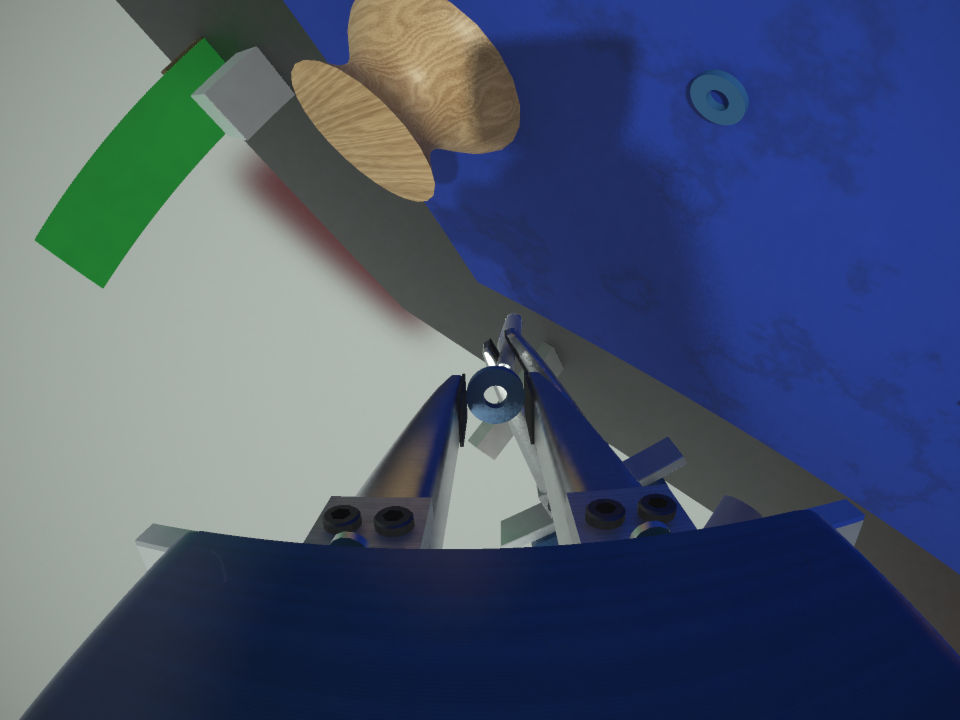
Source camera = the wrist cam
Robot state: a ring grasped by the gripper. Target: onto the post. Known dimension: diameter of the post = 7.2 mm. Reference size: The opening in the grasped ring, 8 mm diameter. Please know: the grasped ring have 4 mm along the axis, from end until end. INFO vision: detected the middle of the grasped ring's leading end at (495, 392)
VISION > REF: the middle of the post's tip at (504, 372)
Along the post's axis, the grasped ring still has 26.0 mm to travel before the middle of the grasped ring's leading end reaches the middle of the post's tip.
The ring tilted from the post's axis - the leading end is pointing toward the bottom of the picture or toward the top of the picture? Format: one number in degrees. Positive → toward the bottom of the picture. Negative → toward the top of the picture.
-3.8
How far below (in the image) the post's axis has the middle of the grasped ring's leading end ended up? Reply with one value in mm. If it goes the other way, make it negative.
0.7
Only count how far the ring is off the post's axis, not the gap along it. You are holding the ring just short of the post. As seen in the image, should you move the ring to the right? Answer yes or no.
Yes
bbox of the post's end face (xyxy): [495, 363, 513, 380]
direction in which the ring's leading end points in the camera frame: [0.01, -0.28, 0.96]
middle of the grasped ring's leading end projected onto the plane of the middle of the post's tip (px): (499, 373)
